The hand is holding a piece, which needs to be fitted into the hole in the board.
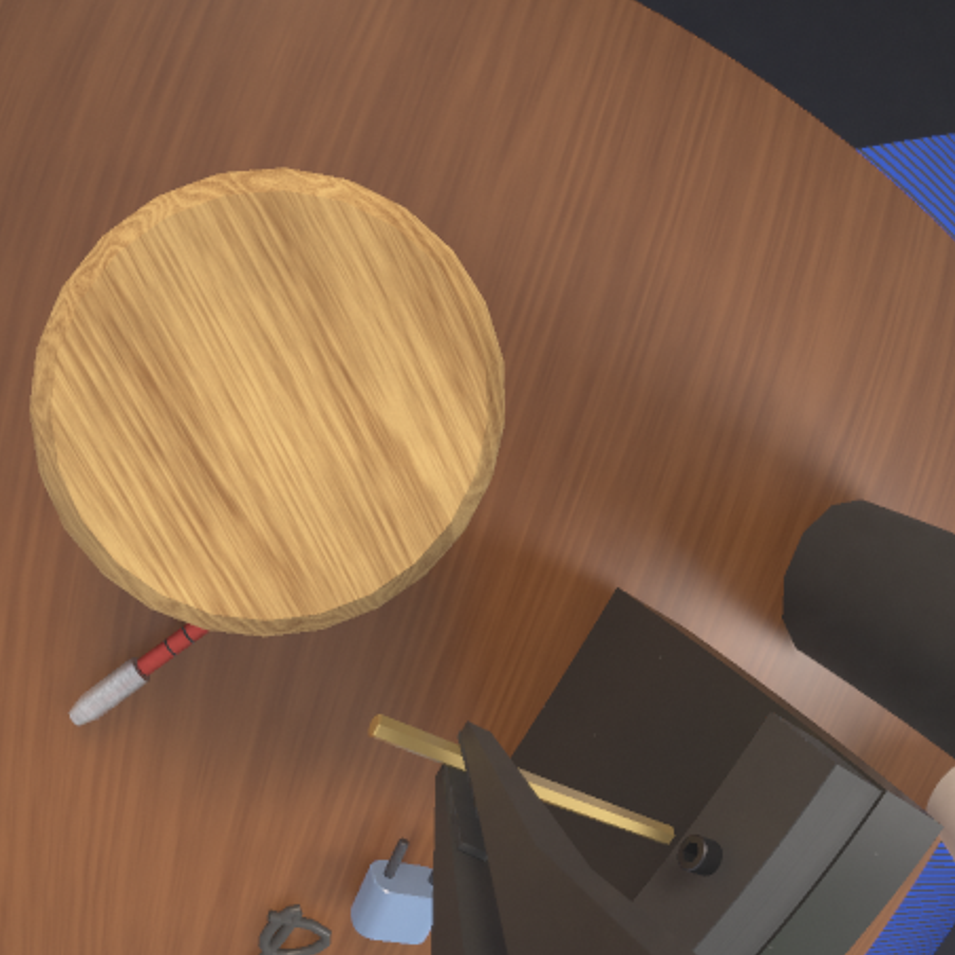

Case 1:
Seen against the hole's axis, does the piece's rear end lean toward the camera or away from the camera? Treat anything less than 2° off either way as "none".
none
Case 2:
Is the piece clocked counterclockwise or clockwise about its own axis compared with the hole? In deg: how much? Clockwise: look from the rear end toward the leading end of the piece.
Unclear from this view: probably between 3.0° clockwise and 30.0° counterclockwise. I'd look again from closer, or from another side.
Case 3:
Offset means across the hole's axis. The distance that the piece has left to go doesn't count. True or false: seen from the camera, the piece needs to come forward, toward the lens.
True
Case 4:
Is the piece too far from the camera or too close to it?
Too far from the camera, by 5.6 mm.
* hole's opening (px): (690, 852)
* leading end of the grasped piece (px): (668, 835)
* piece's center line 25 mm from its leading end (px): (587, 806)
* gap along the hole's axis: 0.0029 m
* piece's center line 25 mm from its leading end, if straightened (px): (587, 806)
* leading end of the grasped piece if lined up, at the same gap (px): (682, 849)
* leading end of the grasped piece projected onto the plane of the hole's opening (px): (676, 838)
